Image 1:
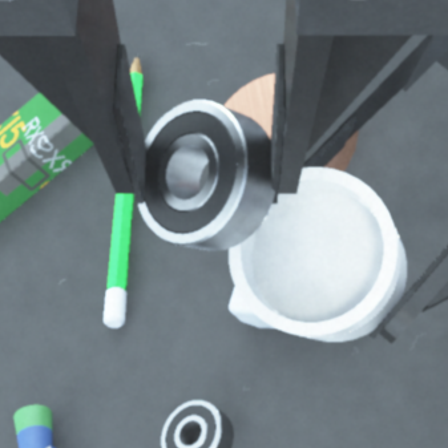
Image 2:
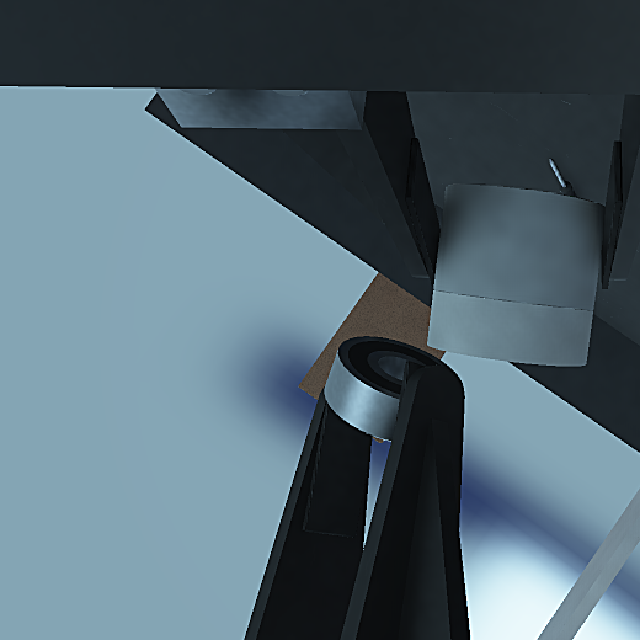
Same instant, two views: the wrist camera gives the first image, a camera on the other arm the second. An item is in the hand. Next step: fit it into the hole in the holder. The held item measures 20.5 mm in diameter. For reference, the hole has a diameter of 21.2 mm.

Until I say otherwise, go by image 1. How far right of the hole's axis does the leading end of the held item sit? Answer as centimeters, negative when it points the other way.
-1.25
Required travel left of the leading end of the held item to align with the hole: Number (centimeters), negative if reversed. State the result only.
-1.25
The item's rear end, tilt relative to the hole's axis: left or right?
left
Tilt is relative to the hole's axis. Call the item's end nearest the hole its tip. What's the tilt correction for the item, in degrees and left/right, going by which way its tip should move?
22° left
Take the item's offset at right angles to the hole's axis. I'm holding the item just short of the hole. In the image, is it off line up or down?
up
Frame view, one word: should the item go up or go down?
down
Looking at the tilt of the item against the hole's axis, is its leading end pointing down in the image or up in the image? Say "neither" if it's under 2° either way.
neither
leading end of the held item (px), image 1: x=219, y=181
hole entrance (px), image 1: x=310, y=250
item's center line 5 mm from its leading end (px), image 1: x=197, y=175
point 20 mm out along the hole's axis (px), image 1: x=283, y=227
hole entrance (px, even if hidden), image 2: x=507, y=353
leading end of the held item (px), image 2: x=402, y=369
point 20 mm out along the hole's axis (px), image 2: x=491, y=479
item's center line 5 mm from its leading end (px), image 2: x=392, y=395
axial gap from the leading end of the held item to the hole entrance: 0.46 cm
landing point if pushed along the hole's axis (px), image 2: x=405, y=339
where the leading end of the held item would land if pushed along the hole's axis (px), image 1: x=228, y=188
